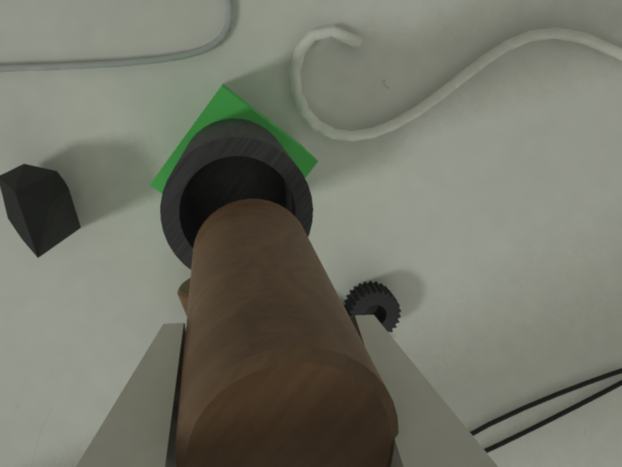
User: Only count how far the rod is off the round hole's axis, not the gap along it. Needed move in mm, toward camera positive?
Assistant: 7.8 mm
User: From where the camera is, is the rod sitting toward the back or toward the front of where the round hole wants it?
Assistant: back
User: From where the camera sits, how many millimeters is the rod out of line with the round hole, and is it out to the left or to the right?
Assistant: 2.4 mm, to the right
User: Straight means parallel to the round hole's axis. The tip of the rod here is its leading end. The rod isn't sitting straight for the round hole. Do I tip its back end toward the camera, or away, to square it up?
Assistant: Toward
